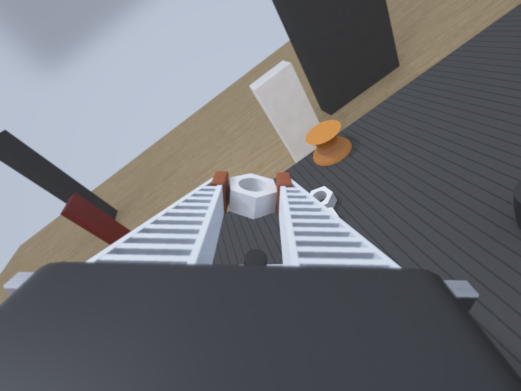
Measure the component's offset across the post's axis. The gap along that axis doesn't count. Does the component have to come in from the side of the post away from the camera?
Yes

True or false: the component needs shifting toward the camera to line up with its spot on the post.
True

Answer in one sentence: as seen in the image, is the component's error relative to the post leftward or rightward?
Its error is leftward.

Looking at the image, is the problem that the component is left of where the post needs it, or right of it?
It's left of it.

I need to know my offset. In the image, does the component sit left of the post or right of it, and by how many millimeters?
Left of it, 5.8 mm

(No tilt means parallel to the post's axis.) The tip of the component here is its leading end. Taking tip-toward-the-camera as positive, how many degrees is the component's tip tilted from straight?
11.3 degrees

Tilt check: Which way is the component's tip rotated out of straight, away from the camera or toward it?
The tip is rotated 11.3° toward the camera.

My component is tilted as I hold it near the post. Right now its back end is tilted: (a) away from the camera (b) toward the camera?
a
